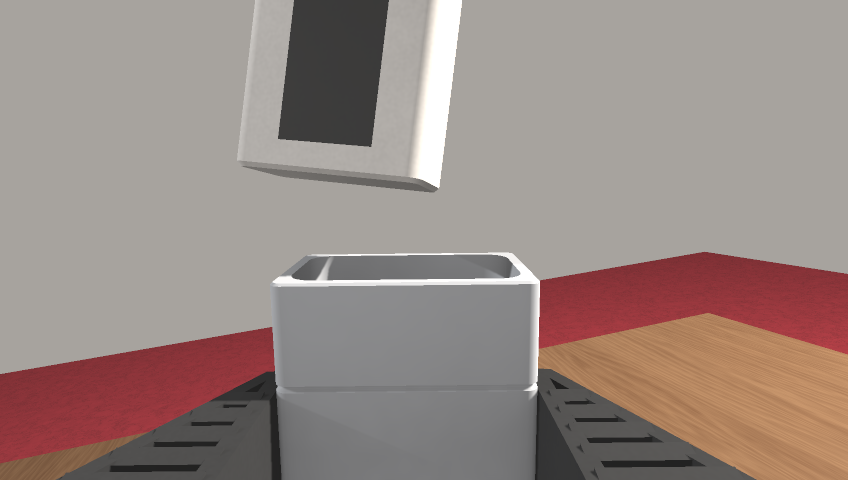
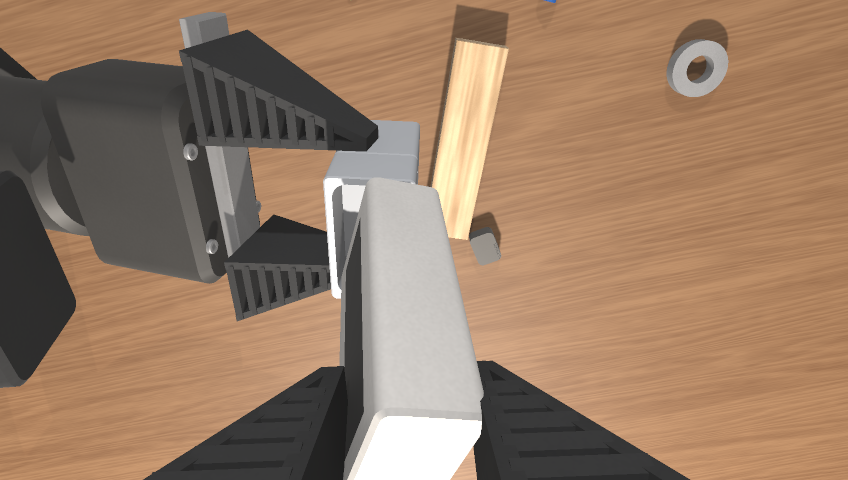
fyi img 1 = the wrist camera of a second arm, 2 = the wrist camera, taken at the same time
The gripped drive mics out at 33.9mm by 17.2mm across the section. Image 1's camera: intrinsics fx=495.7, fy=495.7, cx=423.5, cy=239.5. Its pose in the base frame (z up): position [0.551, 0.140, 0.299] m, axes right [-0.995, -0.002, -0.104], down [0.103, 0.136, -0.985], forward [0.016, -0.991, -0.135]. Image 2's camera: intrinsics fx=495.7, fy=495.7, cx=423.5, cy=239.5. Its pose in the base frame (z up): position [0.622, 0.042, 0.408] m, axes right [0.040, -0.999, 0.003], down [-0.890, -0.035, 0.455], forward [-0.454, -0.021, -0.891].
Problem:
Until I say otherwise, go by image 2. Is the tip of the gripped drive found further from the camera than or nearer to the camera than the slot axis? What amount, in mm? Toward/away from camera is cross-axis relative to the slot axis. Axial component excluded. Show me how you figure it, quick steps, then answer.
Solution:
Image 2: tip at (387, 237), slot at (370, 244)
Image 1: tip at (340, 179), slot at (407, 265)
Let g be the gap along the axis, d the offset away from image 2's camera, and s the offset to the right in image 2
s ≈ 4.0 mm
In image 2 it looks -2.6 mm out along the axis: 0.55 g + 0.83 d - 0.02 s = -2.6
In image 1 it looks 15.9 mm out along the axis: 0.98 g - 0.04 d + 0.2 s = 15.9
Solving: g = 14.9 mm, d = -12.9 mm
Answer: Nearer, 12.9 mm
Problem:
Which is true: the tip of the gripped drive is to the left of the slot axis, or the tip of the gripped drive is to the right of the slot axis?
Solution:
Right
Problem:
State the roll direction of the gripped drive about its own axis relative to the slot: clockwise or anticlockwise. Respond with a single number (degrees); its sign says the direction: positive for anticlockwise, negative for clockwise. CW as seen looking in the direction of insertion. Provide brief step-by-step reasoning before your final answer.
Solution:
Across its tip, its midline runs from (356, 232) to (417, 241)
Matched to the slot, that would run from (355, 238) to (418, 235)
So it's rolled about 14° clockwise
Answer: -14
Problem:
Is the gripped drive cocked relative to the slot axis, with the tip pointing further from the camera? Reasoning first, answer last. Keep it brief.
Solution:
Tip at (387, 237)
50 mm back along its center line: (402, 424)
If it were straight, that would be at (362, 400)
The difference has a component of 21.9 px further from the camera
At about 3.98 px/mm, that's 21.9 / 3.98 = 5.5 mm
Its back end leans asin(5.5 / 50) = 6° that way, so its tip points nearer to the camera
Answer: No
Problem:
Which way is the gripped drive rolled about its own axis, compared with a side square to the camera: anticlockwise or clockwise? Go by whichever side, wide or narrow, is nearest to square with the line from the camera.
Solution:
Clockwise
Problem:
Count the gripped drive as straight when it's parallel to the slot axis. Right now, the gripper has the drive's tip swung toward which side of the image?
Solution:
Left
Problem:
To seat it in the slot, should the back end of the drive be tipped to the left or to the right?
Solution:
left
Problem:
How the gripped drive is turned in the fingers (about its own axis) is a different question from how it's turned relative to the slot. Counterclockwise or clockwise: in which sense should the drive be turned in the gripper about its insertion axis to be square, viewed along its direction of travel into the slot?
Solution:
Counterclockwise
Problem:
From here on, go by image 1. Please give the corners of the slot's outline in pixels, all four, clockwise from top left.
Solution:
(284, 280), (313, 256), (504, 254), (525, 278)
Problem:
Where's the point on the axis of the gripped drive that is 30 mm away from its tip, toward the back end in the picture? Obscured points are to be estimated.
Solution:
(360, 14)
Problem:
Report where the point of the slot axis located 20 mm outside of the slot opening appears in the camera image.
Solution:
(405, 149)
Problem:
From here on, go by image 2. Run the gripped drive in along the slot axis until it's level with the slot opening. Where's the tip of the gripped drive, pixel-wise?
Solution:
(391, 208)
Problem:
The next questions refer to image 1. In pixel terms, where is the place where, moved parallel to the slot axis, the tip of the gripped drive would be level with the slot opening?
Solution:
(343, 260)
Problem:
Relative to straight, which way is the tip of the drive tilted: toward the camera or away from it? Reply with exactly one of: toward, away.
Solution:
toward
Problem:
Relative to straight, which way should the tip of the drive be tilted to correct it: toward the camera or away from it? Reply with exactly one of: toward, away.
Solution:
away
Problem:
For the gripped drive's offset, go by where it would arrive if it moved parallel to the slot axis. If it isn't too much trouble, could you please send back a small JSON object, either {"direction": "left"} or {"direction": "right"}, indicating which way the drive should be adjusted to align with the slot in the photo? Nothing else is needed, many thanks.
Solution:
{"direction": "right"}
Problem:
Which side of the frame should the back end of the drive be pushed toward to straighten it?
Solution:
Left
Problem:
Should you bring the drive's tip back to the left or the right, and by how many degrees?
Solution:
The right, 8°
